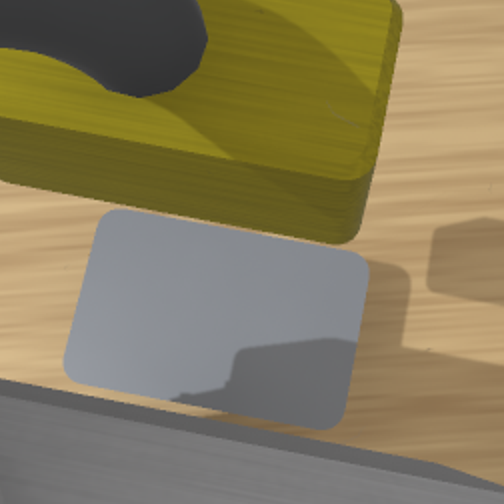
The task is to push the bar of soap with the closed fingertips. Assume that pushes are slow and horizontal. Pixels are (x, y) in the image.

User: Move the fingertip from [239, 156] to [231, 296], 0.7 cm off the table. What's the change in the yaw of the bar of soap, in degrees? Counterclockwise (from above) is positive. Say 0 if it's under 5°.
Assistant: 0

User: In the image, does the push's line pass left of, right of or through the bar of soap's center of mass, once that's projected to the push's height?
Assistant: Through it

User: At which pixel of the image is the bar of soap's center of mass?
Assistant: [224, 323]
